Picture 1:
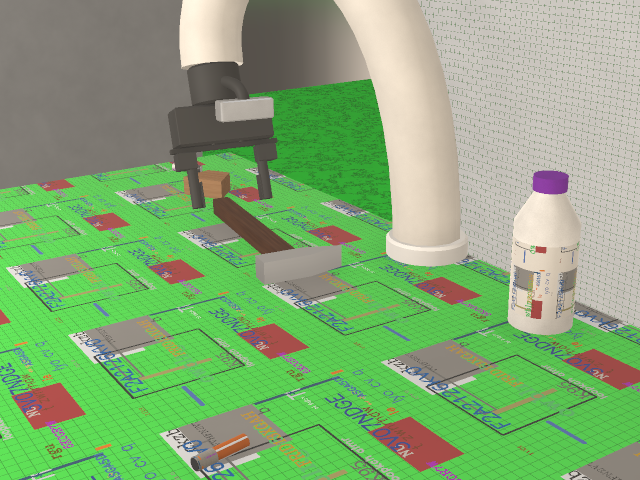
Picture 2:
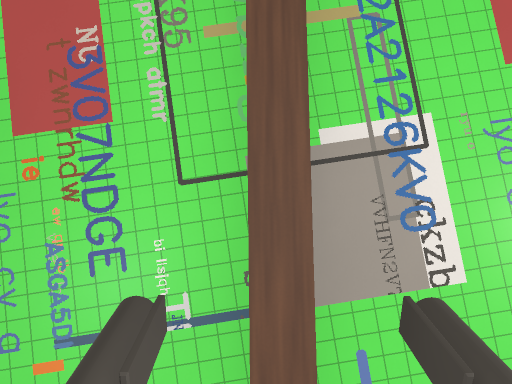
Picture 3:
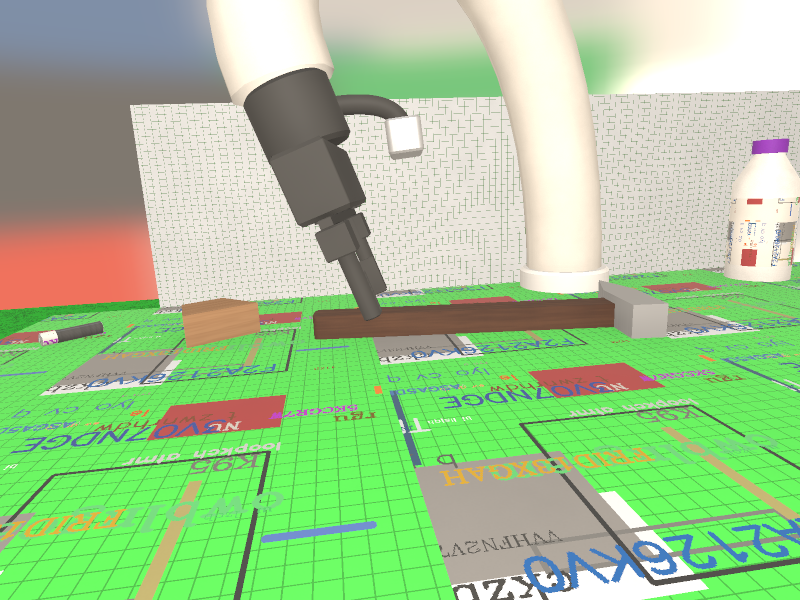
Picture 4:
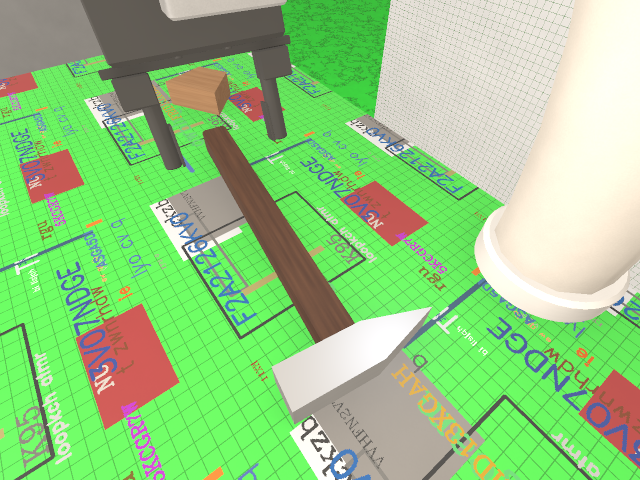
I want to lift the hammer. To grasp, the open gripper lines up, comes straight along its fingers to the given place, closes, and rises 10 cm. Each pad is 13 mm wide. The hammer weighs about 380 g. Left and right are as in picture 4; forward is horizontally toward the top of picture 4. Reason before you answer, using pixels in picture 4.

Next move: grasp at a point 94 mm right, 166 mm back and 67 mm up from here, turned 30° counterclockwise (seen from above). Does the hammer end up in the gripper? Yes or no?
Open fingertips: (325, 358) and (414, 218)
Their height above the table: 91 mm
Way in: clear.
Between the pads: nothing. They close 69 mm short of it.
Answer: No
